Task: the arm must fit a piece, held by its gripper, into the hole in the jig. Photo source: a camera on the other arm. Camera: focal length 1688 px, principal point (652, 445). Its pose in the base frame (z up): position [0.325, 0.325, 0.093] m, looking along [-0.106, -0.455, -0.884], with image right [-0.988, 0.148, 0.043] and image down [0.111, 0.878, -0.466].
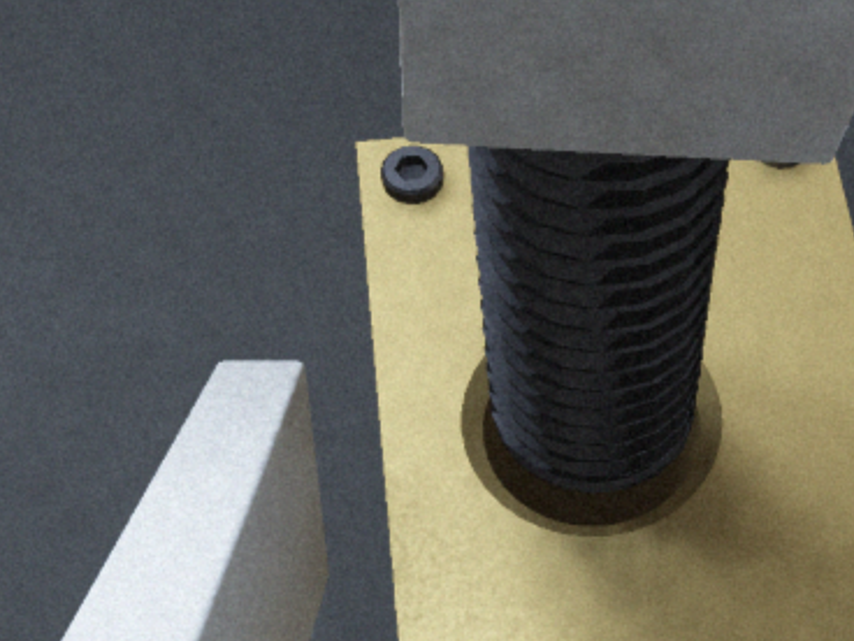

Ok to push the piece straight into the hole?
Yes. It's lined up and straight, so push it straight in.

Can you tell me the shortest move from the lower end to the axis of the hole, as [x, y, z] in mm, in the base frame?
[0.1, 0.2, 0.0]

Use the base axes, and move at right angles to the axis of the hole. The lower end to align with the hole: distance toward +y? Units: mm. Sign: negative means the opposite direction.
0.2

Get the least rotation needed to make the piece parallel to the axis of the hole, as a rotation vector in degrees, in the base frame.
[0, 0, 0]

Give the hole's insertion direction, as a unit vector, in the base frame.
[0.00, 0.00, -1.00]
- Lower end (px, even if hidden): (593, 405)
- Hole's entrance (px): (592, 417)
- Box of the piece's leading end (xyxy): [498, 324, 687, 490]
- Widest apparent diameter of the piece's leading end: 189 px
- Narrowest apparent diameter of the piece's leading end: 164 px
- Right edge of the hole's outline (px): (701, 420)
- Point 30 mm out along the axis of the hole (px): (596, 239)
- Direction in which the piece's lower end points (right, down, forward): [-0.04, 0.46, 0.88]
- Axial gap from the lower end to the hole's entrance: 2.2 mm
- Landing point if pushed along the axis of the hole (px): (593, 416)
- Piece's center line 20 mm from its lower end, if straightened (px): (596, 291)
